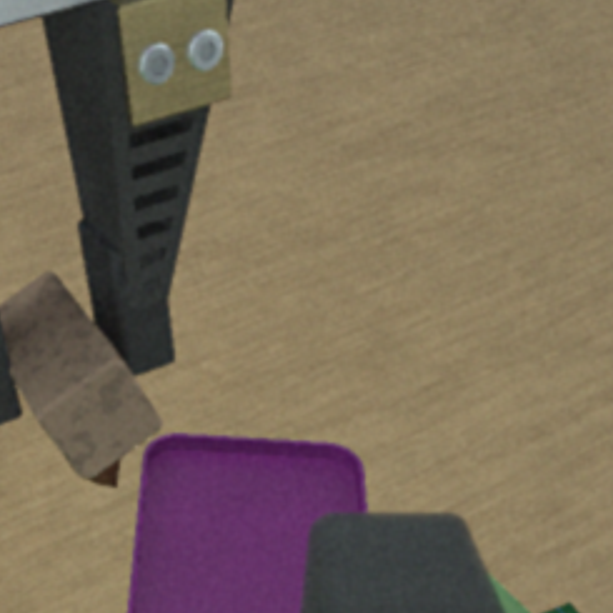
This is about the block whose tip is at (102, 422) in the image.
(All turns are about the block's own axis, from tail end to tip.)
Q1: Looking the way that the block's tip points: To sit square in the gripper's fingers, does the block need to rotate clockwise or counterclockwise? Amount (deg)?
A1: counterclockwise, 20 degrees

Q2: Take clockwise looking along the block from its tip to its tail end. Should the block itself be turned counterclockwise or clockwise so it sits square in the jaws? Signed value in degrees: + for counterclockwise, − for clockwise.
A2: -20
